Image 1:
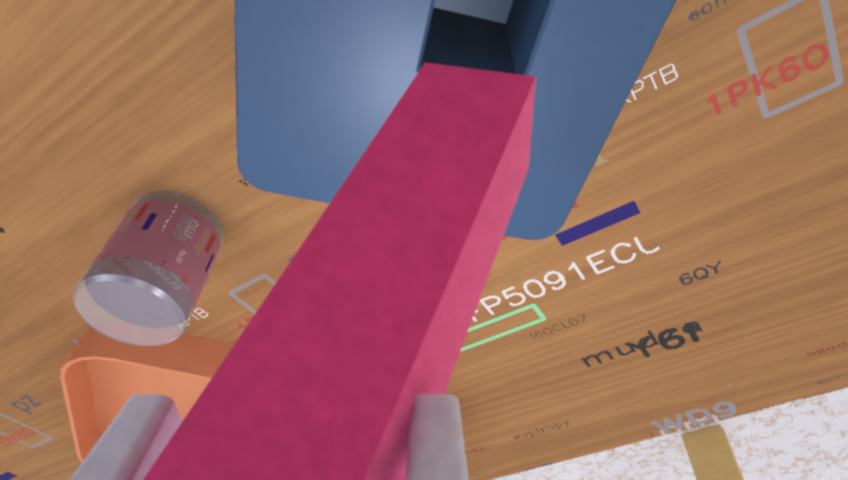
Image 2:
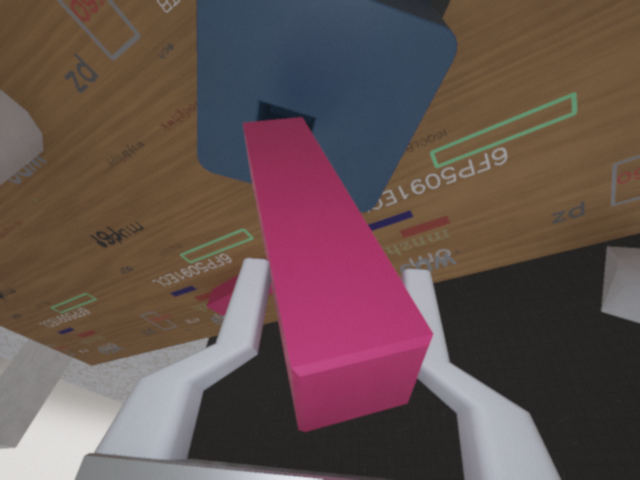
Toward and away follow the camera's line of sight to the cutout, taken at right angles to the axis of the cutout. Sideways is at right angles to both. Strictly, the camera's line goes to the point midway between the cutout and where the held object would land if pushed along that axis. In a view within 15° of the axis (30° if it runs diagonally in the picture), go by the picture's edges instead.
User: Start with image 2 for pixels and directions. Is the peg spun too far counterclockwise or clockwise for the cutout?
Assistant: Counterclockwise
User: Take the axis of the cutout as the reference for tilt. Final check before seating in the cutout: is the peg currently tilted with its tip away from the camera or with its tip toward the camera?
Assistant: It is tilted with its tip 13° away from the camera.
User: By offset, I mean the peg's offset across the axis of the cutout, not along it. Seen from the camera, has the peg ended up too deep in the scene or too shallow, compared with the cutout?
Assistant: Too shallow
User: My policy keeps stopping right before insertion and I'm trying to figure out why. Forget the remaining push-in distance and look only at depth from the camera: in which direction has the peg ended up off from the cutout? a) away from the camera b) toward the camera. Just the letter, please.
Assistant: b
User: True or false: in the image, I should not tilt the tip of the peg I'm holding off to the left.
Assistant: True
